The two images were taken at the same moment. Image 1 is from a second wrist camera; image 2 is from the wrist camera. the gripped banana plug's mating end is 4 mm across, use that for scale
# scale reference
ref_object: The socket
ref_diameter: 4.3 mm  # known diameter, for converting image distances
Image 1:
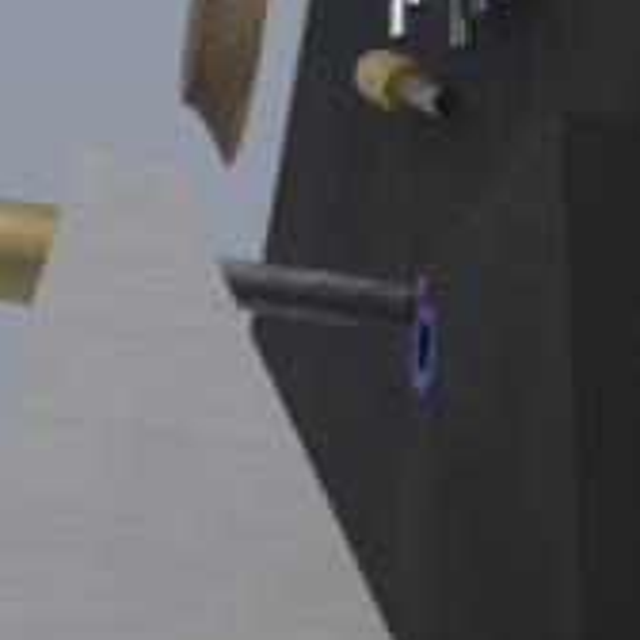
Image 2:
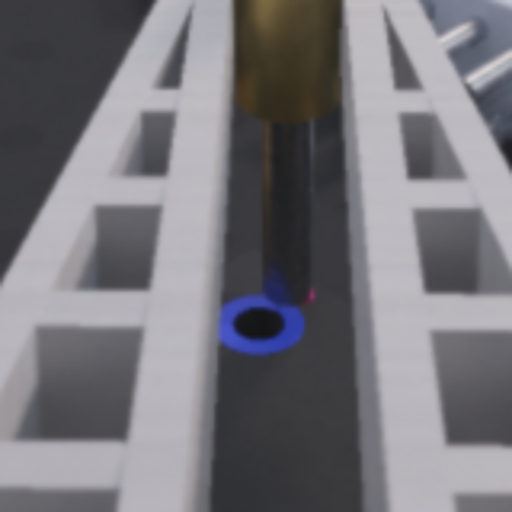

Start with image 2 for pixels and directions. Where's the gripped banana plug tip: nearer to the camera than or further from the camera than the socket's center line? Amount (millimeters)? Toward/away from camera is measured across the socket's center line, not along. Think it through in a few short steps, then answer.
Image 2: tip at [287, 296], socket at [258, 324]
Image 1: tip at [410, 309], socket at [423, 347]
Let g be the gap along the axis, d the offset away from image 2's camera, and s the offset to the right in image 2
s ≈ 2.3 mm
In image 2 it looks 2.1 mm out along the axis: 0.8 g + 0.59 d - 0.01 s = 2.1
In image 1 it looks 1.3 mm out along the axis: 0.97 g + 0.22 d - 0.12 s = 1.3
Solving: g = 1.2 mm, d = 2.0 mm
So: 2.0 mm further
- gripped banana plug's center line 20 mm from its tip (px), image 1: [173, 274]
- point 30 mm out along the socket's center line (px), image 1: [64, 294]
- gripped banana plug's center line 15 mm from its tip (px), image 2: [287, 130]
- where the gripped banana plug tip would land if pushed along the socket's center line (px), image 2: [287, 310]
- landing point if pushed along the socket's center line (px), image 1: [425, 311]
